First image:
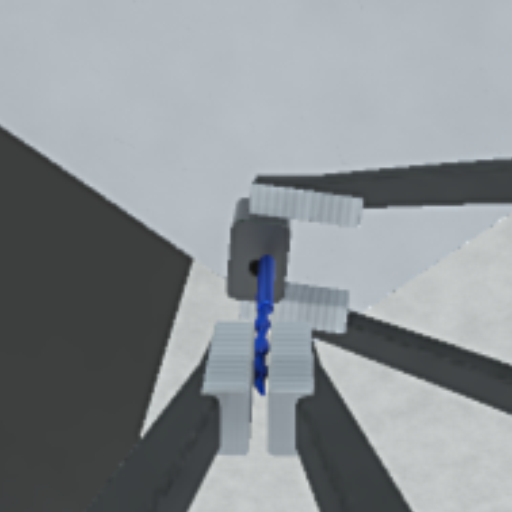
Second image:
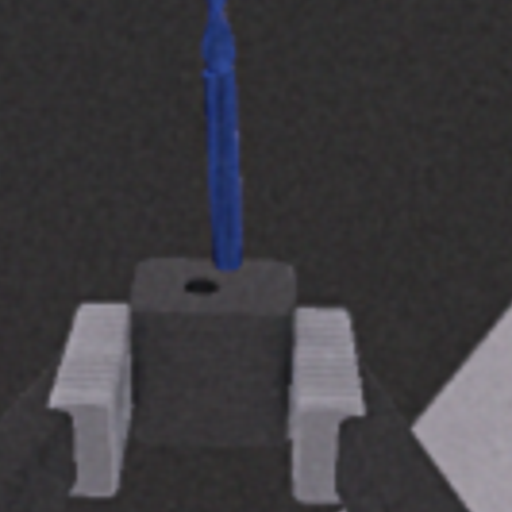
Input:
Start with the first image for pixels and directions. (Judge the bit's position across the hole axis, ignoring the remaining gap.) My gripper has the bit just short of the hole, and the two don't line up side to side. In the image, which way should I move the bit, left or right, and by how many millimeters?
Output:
Left, 2.2 mm
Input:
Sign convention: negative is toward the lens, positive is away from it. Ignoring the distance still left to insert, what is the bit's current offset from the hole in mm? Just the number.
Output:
-3.6
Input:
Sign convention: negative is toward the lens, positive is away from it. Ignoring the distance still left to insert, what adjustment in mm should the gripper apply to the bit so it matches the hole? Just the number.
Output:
3.6
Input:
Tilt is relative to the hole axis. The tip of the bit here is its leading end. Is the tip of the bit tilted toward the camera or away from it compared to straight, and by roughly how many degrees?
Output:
Toward the camera, 3°
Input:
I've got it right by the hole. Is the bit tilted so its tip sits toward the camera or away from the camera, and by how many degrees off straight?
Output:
Tip toward the camera, 3°
